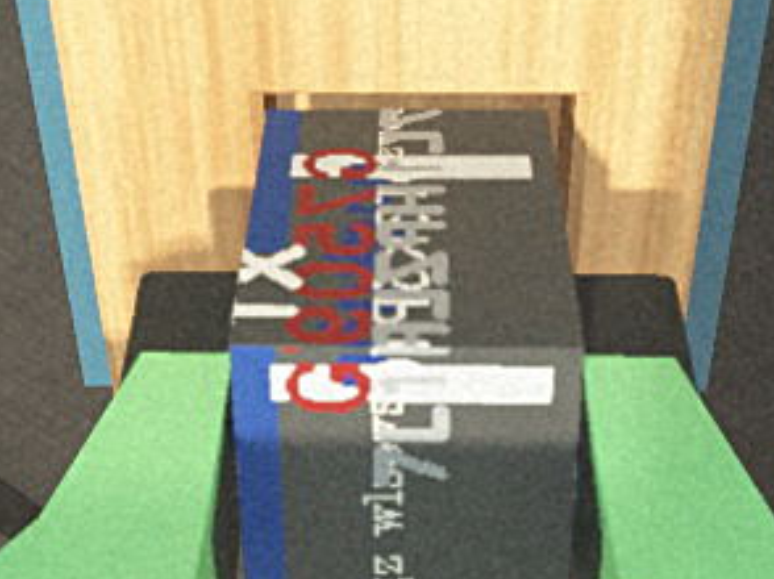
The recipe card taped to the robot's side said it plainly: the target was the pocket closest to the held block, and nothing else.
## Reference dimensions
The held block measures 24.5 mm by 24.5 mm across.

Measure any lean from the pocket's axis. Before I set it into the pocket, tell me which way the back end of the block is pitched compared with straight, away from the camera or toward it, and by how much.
Toward the camera by 7.5°
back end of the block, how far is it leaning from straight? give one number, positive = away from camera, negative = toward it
-7.5°
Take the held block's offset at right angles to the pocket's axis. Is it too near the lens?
Yes
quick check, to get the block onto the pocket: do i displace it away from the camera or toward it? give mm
away from the camera, 2.4 mm
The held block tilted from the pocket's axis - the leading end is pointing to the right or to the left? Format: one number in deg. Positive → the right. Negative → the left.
0.1
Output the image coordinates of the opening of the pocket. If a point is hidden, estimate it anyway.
(418, 218)
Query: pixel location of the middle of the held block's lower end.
(406, 224)
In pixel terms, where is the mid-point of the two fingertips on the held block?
(406, 315)
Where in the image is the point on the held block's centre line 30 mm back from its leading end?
(405, 467)
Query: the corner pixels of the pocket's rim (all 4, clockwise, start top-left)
(261, 101), (578, 102), (560, 323), (277, 321)
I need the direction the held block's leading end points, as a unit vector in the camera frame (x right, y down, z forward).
[0.04, -0.45, 0.89]
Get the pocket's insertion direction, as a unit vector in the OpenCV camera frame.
[0.03, -0.57, 0.82]
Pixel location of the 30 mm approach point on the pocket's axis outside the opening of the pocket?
(421, 488)
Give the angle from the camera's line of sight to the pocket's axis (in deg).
43.2°
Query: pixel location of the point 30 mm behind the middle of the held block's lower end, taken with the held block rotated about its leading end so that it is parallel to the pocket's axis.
(407, 504)
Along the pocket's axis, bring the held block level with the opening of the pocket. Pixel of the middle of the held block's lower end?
(406, 199)
